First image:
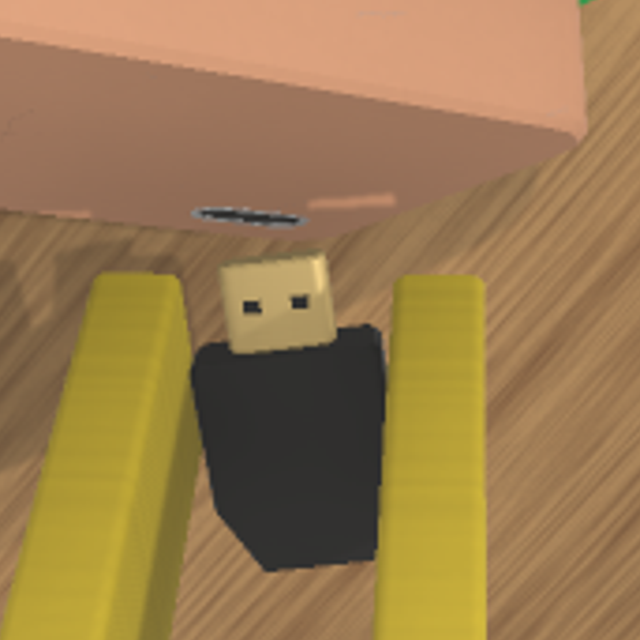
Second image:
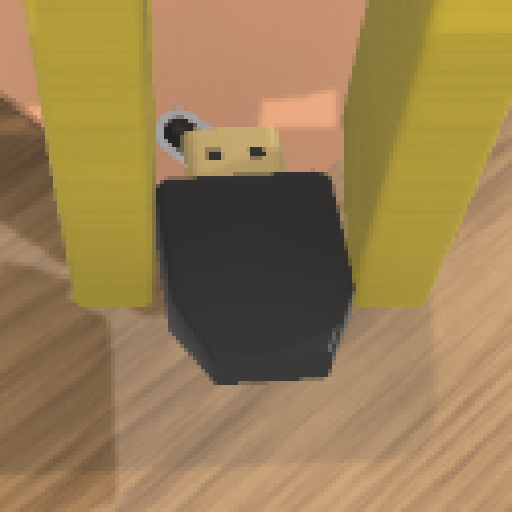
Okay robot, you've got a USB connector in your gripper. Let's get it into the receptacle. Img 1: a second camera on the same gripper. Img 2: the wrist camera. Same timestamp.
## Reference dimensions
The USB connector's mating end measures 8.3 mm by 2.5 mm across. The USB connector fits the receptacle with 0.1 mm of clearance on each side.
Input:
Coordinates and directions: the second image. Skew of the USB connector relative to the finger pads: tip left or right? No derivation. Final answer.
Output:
left
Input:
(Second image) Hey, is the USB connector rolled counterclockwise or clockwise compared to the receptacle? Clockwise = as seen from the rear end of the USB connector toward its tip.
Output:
counterclockwise
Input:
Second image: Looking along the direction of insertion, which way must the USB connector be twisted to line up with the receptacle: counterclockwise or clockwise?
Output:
clockwise
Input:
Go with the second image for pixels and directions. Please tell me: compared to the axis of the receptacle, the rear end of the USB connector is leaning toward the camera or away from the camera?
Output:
away
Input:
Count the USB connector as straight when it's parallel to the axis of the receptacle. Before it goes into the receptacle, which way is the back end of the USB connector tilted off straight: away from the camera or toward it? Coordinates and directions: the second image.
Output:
The back end is tilted 29° away from the camera.
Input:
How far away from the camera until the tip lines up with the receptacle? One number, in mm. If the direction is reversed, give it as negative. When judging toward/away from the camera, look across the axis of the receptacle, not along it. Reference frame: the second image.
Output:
+2
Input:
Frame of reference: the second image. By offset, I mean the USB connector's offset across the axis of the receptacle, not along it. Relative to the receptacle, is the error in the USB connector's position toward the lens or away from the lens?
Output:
Toward the lens
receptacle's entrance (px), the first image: [250, 217]
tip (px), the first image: [270, 257]
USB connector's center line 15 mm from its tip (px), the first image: [300, 440]
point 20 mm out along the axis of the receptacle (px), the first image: [256, 478]
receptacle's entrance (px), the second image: [205, 150]
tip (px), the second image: [229, 135]
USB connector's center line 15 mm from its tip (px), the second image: [254, 268]
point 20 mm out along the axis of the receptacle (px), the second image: [220, 227]
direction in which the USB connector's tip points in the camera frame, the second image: [-0.12, -0.79, 0.60]
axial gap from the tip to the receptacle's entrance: 4 mm
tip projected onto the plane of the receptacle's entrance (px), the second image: [226, 123]
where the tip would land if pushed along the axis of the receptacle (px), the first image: [269, 208]
